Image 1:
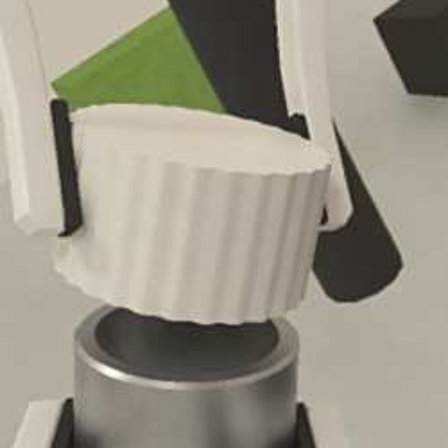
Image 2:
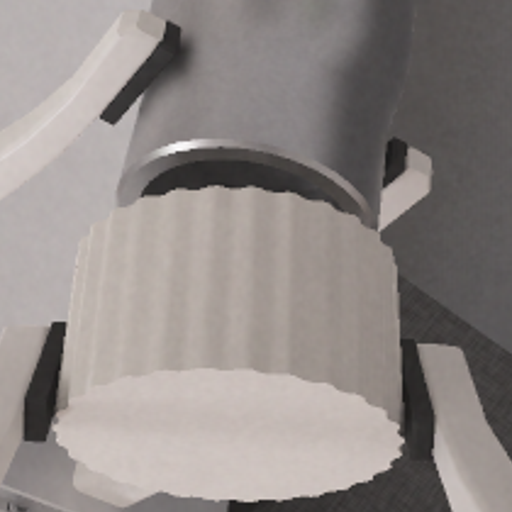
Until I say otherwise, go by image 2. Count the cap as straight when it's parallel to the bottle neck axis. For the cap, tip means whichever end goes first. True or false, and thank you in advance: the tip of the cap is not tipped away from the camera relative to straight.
True
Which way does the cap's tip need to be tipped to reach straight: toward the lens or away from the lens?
Away from the lens, by 3°.
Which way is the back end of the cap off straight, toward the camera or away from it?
Away from the camera, by 3°.
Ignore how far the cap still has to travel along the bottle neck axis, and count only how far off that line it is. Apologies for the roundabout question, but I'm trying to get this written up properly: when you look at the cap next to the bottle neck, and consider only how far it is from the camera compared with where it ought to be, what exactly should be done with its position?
Move it farther from the camera
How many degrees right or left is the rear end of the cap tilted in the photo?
7° right.
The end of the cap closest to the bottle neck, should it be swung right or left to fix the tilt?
It should be swung right.
